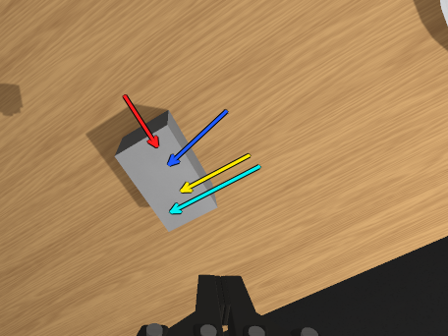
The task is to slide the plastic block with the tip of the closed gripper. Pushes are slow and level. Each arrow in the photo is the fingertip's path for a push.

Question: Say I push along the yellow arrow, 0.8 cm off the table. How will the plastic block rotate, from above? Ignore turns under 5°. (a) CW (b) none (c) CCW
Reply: a

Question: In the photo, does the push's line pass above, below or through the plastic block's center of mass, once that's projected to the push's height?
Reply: Below it

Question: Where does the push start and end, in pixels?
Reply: From [248, 155] to [182, 190]
